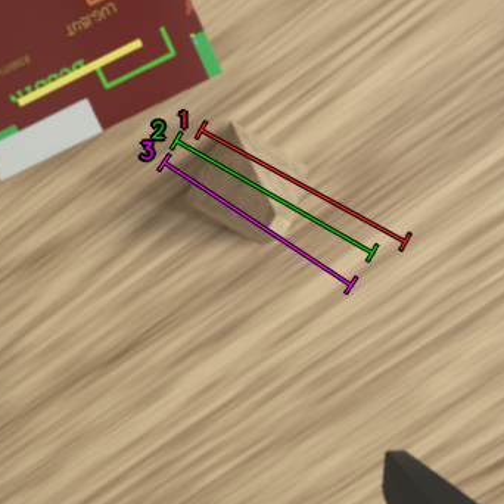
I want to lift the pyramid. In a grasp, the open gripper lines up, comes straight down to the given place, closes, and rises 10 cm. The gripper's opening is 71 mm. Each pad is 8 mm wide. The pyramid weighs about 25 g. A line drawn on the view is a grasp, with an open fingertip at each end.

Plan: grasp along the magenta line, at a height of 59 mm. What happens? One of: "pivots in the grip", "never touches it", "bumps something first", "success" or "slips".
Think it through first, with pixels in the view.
Open fingertips: (164, 162) and (351, 285)
Way in: clear.
The fingers overlap it by 24 mm from their tips.
Width at the pads: 13 mm
Once gripped, the pads press on it about 10° from head-on.
Weight: about 25 g
Center of mass: (253, 193), 4 mm horizontally from the middle of where it's gripped
The pads can hold that.
Answer: success
